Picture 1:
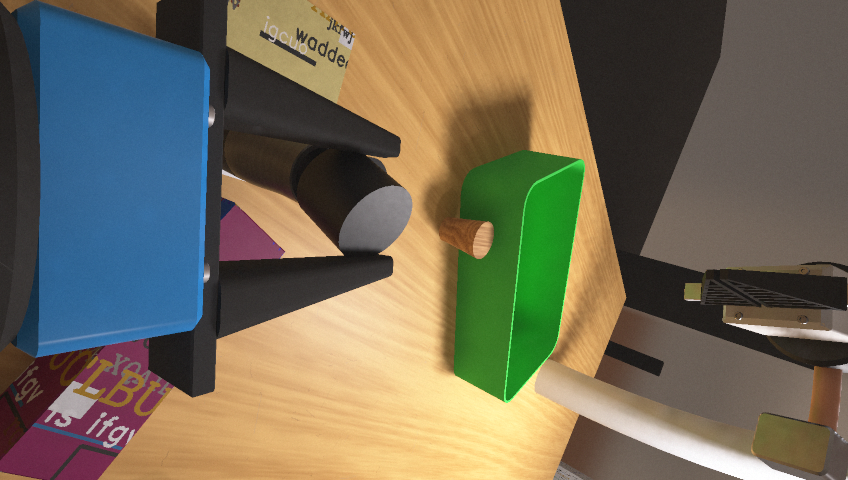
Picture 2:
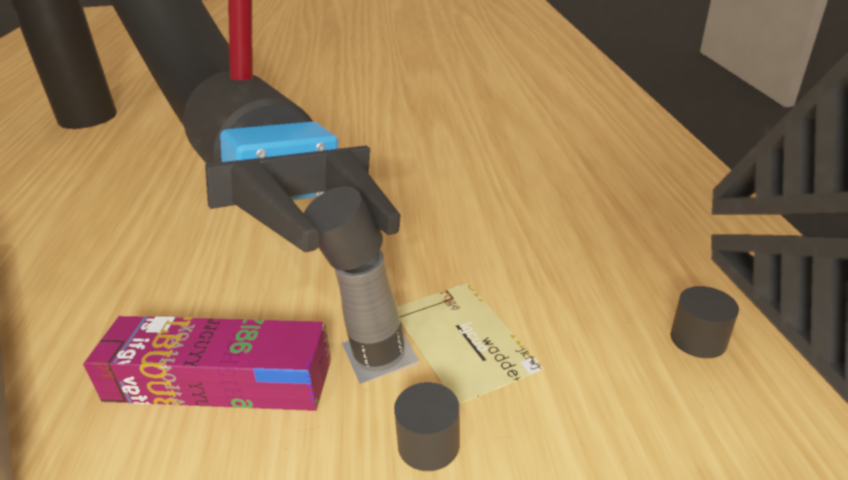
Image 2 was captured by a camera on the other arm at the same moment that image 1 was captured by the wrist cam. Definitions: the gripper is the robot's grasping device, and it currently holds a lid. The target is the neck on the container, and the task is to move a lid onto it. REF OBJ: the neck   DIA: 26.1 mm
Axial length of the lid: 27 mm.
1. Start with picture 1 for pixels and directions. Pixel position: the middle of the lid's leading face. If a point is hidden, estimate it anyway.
(333, 182)
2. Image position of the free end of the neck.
(320, 175)
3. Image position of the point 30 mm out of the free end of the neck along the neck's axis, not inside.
(374, 199)
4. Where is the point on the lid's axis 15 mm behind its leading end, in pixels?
(356, 204)
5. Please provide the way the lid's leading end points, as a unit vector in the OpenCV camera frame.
[-0.64, -0.58, 0.50]
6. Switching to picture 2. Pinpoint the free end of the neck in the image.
(358, 259)
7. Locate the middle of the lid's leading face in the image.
(355, 247)
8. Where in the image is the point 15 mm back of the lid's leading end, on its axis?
(342, 226)
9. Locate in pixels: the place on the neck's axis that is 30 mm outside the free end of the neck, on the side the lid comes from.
(347, 210)
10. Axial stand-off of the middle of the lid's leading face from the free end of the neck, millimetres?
8.2 mm
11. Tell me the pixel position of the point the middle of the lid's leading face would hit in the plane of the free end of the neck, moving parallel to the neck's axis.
(358, 260)
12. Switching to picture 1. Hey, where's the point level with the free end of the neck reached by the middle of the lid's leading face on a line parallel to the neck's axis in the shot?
(320, 176)
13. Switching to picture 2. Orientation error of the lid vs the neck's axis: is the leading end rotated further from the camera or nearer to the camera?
Further
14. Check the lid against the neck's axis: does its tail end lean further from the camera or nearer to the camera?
Nearer
